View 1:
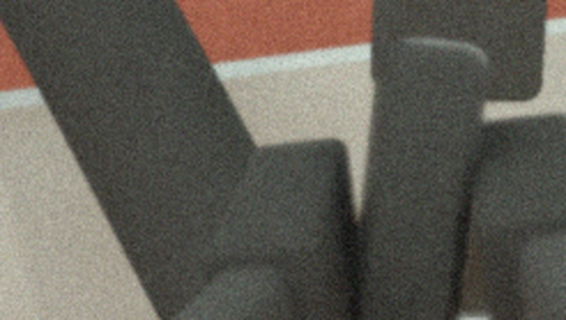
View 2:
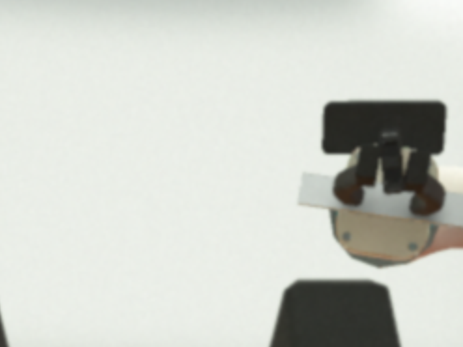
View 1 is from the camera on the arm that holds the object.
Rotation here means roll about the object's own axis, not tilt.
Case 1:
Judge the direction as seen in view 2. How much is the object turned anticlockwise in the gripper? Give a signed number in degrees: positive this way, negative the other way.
13
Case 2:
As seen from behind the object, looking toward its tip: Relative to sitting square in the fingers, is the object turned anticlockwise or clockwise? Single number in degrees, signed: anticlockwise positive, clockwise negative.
-13
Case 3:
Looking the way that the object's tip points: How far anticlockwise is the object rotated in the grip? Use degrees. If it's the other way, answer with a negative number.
-13
